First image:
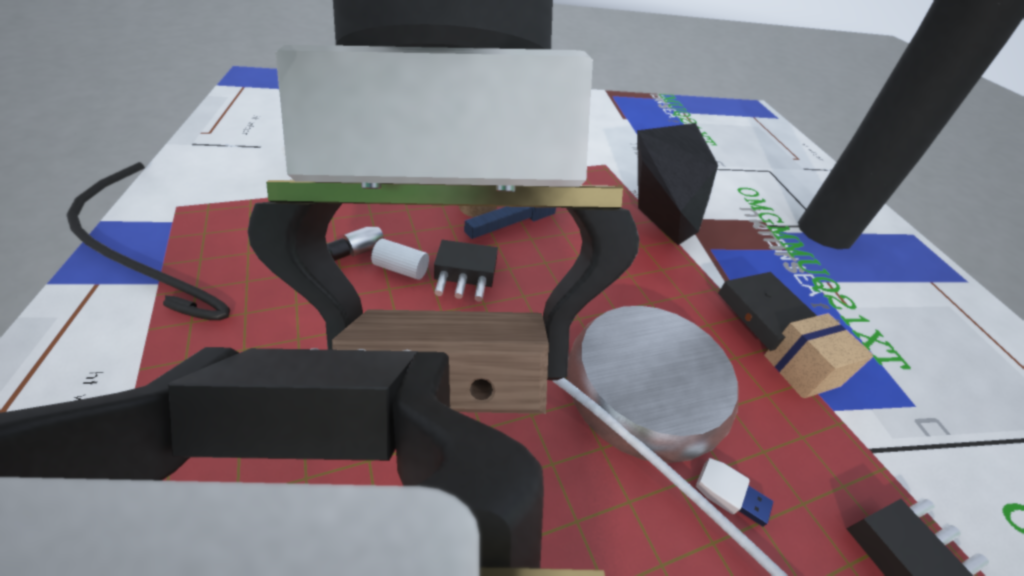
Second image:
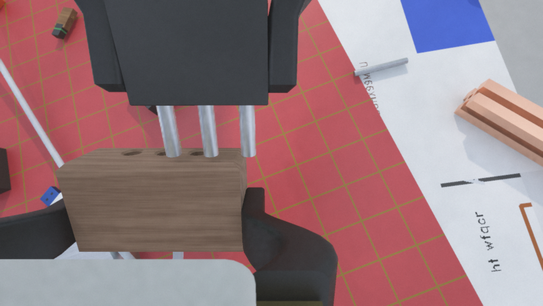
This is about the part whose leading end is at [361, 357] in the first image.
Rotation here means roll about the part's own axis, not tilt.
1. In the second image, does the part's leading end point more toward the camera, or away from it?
Away
